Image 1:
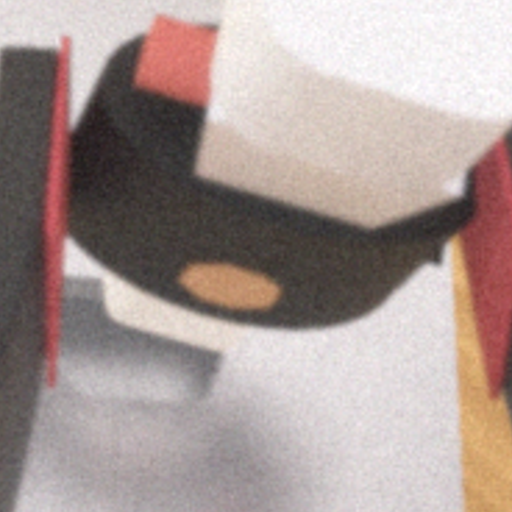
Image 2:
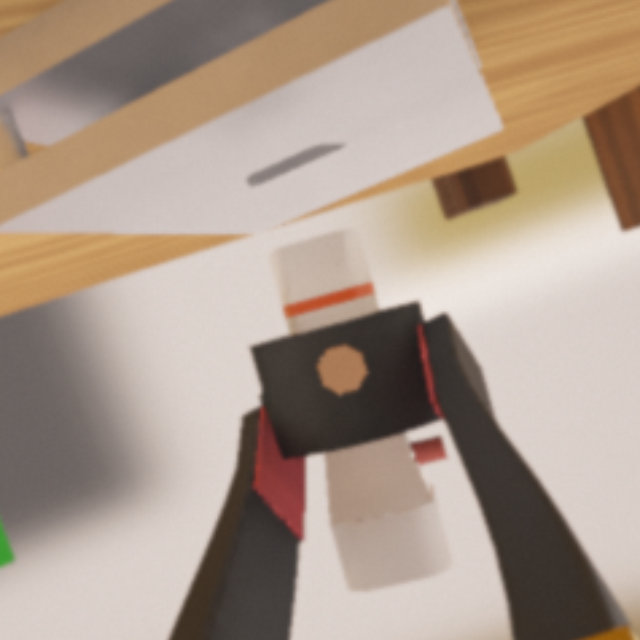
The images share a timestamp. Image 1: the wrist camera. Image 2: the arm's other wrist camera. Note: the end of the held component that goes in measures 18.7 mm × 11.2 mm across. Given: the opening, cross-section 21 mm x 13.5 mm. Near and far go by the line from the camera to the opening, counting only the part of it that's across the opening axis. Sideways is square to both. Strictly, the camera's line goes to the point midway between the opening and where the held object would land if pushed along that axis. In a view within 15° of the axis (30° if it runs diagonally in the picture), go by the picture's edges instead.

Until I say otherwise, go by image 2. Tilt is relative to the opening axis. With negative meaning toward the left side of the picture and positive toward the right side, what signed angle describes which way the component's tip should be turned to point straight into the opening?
-5°
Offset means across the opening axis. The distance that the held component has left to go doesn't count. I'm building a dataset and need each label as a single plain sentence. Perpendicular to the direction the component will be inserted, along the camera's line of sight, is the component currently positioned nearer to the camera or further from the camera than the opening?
It is positioned further from the camera.
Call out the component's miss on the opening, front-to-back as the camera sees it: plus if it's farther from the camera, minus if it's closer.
+1 mm
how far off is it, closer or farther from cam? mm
farther, 1 mm
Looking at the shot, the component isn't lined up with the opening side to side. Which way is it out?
Left
